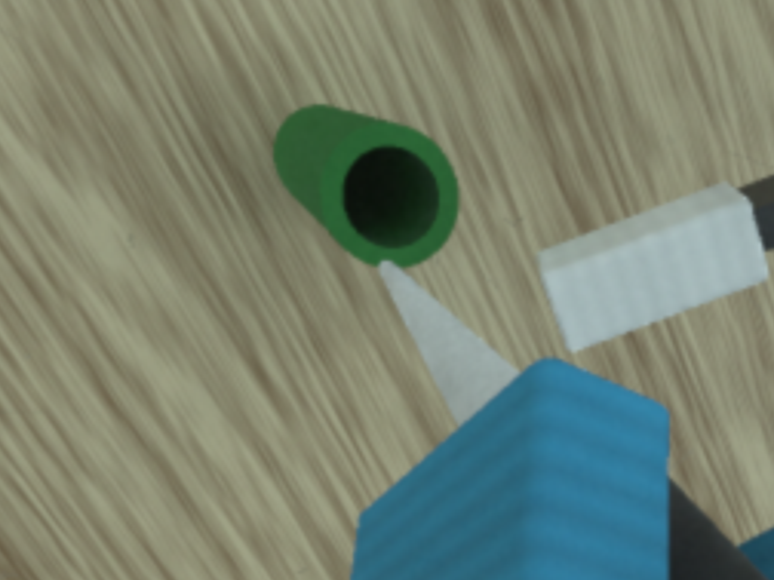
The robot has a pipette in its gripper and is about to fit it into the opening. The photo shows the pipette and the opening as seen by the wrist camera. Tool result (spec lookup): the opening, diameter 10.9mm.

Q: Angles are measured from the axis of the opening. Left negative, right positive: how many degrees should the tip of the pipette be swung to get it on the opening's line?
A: 4°
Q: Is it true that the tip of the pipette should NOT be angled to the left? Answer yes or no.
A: yes
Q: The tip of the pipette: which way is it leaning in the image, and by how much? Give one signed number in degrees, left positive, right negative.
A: 4°
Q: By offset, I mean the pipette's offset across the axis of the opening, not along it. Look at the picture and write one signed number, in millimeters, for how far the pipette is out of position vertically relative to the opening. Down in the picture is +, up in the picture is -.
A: +6.5 mm
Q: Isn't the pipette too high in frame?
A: No
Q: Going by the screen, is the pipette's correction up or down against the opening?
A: The correction is up on the screen.
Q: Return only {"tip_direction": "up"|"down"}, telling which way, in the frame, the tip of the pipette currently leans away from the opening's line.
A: {"tip_direction": "up"}
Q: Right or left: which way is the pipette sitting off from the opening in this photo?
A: left
